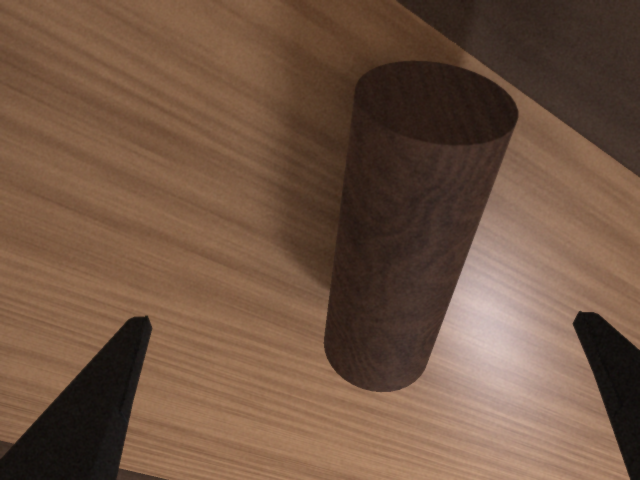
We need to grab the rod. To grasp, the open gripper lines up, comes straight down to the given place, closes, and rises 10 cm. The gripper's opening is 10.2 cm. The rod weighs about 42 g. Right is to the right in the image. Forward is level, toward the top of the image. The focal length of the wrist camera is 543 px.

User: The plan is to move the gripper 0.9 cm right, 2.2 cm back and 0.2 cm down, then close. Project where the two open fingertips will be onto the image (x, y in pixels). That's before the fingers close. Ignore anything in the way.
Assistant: (202, 365) and (579, 361)

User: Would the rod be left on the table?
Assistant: Yes

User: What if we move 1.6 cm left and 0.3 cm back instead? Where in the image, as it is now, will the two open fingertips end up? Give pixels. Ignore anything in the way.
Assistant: (86, 328) and (506, 324)
